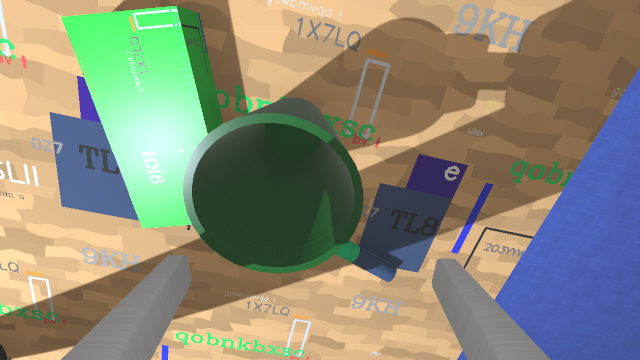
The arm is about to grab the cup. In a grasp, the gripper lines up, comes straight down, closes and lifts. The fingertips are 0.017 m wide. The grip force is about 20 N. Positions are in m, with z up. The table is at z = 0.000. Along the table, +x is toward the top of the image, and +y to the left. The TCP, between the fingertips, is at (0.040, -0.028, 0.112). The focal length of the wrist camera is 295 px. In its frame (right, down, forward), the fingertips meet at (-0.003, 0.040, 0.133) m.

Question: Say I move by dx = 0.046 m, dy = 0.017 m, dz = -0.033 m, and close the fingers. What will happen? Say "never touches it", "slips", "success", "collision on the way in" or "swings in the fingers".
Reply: success
